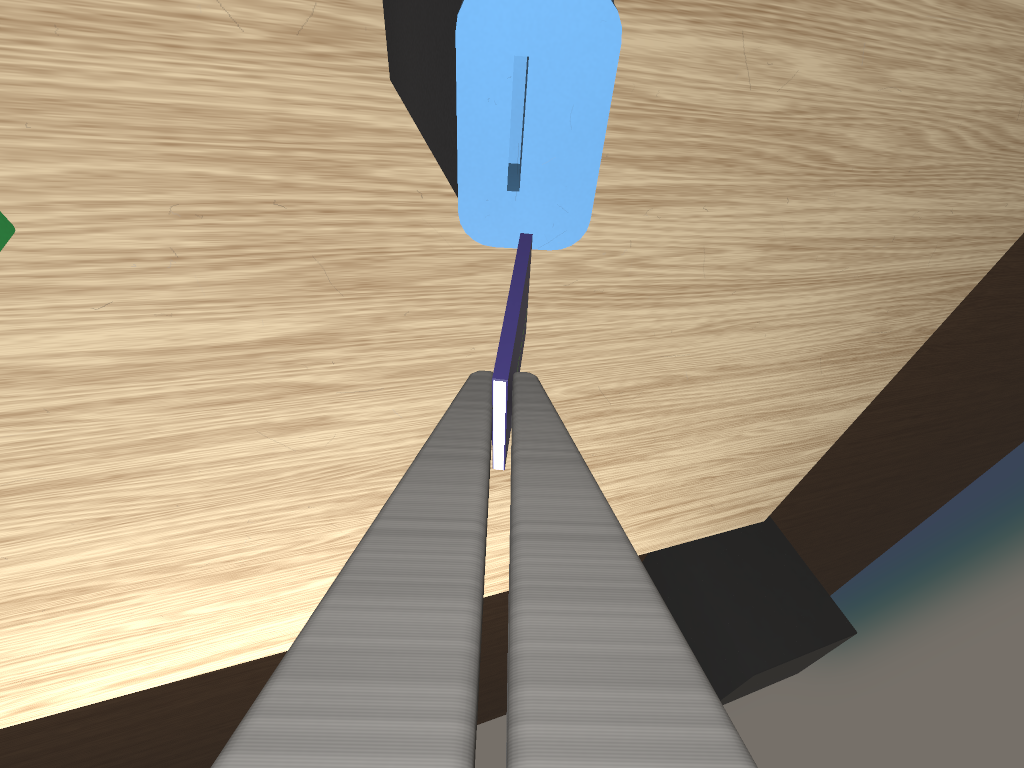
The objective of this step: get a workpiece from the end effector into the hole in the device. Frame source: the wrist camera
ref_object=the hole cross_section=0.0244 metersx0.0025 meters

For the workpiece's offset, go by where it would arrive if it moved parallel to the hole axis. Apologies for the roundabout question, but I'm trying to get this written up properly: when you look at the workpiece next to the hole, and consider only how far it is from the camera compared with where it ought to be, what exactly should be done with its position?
Move it closer to the camera
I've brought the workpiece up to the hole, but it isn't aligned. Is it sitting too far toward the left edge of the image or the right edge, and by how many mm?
The right edge, 1 mm
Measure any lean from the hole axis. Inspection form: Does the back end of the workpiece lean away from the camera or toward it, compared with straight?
The back end leans 6° away from the camera.
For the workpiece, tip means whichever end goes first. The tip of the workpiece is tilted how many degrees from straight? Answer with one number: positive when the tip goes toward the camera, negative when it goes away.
+6°
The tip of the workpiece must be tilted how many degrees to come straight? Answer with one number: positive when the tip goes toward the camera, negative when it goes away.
-6°
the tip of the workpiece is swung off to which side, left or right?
right
